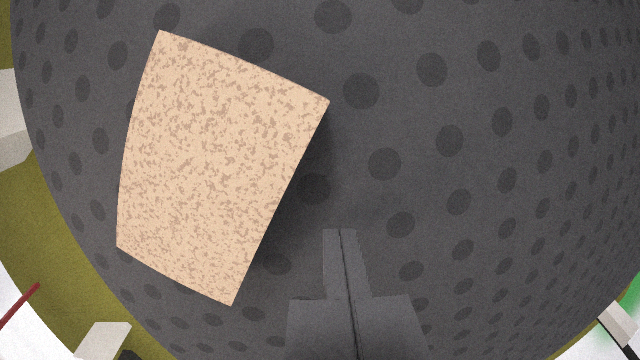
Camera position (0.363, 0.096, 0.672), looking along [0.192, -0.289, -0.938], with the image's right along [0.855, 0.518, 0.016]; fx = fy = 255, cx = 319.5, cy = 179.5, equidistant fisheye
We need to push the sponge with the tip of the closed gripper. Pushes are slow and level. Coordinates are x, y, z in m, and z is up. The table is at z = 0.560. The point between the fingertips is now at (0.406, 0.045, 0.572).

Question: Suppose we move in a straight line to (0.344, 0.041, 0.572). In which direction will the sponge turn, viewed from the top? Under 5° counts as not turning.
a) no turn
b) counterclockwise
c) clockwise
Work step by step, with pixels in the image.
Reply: The push goes from (338, 238) to (215, 181).
In the image, it goes mostly left.
The center of mass is at (202, 178).
The push's line passes through the center of mass.
Pushing left, through the center of mass, slides it with almost no turn.
Answer: a
